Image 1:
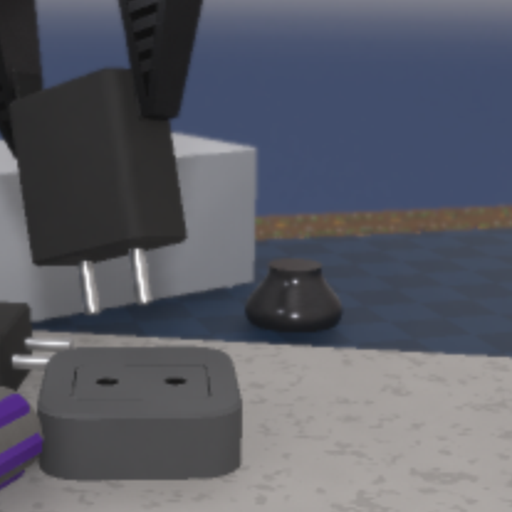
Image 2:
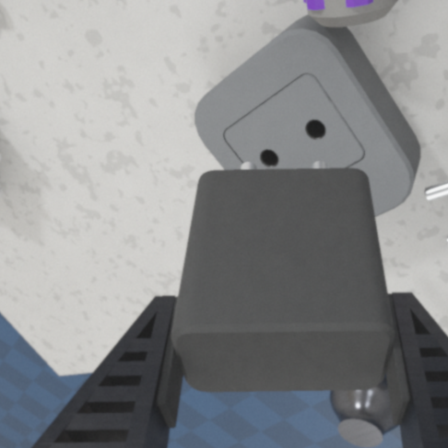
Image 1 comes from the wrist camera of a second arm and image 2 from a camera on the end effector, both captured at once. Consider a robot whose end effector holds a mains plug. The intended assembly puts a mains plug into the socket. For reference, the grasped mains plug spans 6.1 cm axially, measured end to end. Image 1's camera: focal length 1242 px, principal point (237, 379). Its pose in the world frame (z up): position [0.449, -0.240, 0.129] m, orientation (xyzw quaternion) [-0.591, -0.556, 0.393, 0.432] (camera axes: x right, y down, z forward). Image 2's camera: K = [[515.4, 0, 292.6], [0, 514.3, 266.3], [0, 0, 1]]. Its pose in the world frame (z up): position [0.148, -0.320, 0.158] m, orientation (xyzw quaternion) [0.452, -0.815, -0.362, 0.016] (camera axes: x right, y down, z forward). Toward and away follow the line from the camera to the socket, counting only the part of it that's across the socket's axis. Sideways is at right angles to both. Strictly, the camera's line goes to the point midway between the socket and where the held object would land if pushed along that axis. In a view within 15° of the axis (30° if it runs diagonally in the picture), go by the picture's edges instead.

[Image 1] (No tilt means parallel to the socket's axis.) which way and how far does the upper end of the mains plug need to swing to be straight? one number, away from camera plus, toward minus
-19°

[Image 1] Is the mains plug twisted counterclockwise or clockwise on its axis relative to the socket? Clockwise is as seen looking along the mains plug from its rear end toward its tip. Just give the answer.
clockwise

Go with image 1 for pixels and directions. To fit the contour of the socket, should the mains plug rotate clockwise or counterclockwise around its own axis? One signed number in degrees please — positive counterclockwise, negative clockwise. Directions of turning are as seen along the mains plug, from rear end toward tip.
39

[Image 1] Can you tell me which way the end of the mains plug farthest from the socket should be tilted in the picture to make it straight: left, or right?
Right
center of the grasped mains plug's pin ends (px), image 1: (118, 308)
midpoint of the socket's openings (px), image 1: (141, 381)
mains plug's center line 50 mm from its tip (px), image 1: (90, 128)
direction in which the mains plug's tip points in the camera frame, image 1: [0.15, 0.99, 0.01]
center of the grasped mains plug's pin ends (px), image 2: (284, 166)
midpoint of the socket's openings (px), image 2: (291, 144)
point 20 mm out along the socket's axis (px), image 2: (269, 175)
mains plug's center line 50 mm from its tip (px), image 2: (284, 317)
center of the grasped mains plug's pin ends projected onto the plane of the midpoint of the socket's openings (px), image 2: (306, 134)
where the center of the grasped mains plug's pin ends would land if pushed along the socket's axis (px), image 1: (119, 381)
